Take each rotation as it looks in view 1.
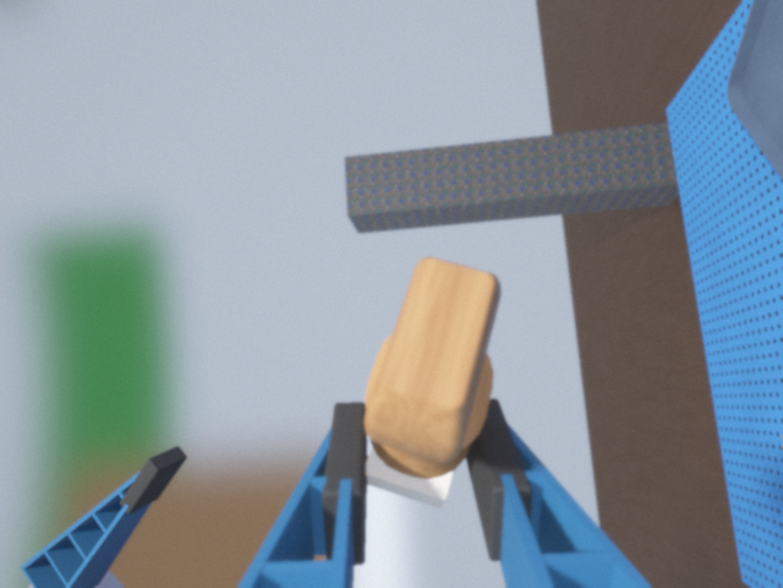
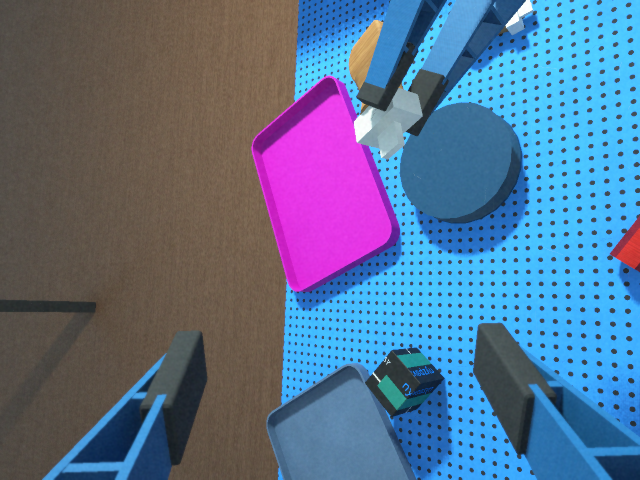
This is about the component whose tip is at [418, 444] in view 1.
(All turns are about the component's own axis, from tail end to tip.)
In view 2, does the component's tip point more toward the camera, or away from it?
toward
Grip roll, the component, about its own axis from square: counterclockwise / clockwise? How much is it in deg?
clockwise, 18.9°
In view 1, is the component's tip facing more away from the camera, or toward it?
away
